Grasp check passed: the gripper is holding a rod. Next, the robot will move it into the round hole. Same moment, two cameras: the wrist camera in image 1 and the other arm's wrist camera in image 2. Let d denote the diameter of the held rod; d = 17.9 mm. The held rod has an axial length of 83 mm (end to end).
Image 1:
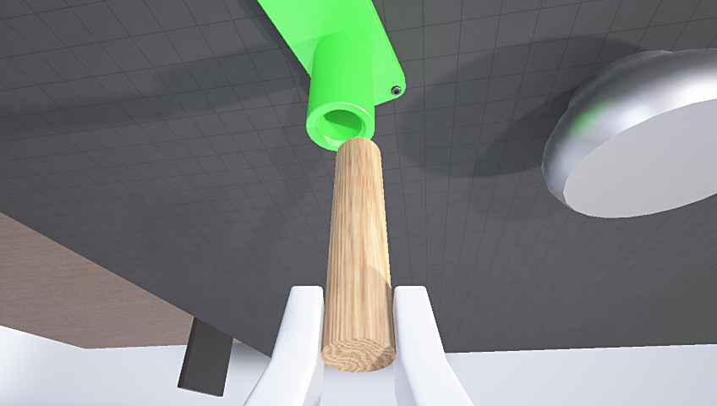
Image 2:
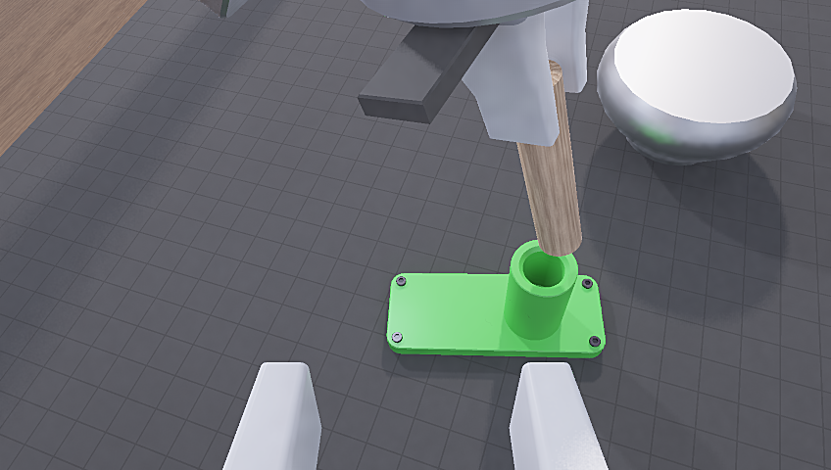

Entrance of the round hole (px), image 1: (340, 129)
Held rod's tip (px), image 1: (358, 156)
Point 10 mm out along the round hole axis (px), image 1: (339, 146)
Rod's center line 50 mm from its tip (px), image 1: (358, 250)
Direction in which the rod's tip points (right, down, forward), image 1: [0.00, -0.67, 0.74]
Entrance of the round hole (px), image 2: (544, 266)
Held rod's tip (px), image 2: (559, 239)
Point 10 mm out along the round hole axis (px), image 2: (547, 255)
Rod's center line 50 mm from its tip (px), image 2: (545, 152)
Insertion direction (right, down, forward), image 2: [0.07, 0.54, 0.84]
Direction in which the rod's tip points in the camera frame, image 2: [0.29, 0.62, 0.73]
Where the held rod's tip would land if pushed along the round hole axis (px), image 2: (555, 255)
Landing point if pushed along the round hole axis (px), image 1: (358, 132)
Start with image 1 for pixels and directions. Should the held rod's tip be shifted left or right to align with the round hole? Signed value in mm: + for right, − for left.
-8
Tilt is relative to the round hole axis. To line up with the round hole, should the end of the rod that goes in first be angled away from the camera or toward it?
toward
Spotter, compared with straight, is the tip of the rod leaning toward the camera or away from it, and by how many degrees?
Away from the camera, 15°
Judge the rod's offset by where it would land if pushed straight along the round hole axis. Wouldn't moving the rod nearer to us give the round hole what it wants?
Yes
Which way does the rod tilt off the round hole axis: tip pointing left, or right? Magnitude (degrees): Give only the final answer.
Right, 1°
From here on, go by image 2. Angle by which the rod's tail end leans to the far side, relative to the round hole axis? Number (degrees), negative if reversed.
+2
